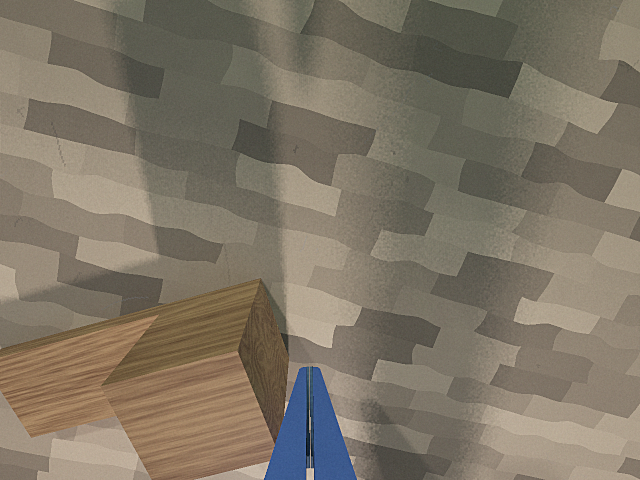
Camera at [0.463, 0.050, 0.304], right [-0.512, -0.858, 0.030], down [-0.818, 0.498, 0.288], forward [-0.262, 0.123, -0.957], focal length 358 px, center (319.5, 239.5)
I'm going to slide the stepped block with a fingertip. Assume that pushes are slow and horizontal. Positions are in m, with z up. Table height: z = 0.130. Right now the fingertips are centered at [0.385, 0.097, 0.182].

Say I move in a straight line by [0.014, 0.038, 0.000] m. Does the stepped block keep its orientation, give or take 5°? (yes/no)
yes

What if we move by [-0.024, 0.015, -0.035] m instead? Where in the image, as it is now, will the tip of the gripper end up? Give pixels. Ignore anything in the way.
[308, 375]
